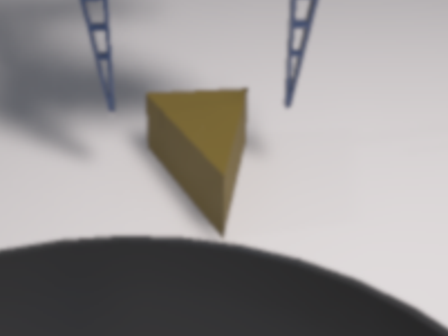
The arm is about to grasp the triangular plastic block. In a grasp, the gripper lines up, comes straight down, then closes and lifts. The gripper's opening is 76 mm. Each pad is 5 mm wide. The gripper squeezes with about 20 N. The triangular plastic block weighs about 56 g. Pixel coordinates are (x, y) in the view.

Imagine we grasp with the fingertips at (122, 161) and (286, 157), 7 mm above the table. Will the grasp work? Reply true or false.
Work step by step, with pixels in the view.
Way in: clear.
The fingers overlap it by 22 mm from their tips.
Width at the pads: 33 mm
Once gripped, the pads press on it about 15° from head-on.
Weight: about 56 g
Center of mass: (204, 144), 1 mm horizontally from the middle of where it's gripped
The pads can hold that.
Answer: true
